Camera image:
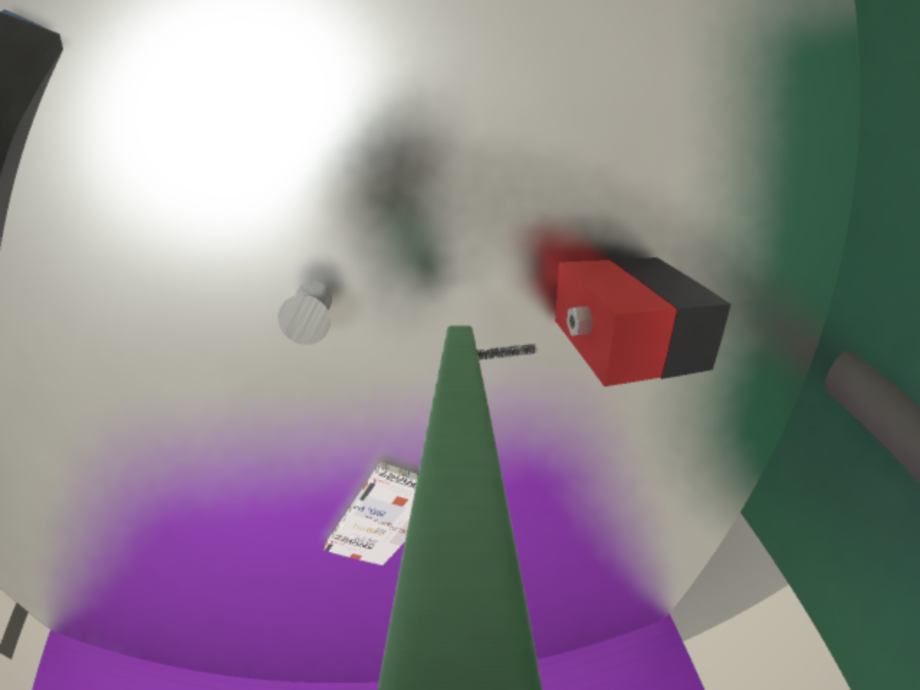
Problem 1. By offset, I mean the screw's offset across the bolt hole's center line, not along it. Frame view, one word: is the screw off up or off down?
down
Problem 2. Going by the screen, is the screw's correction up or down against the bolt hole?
The correction is up on the screen.
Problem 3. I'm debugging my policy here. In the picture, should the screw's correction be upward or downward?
Upward
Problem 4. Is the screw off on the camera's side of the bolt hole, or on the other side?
the camera's side
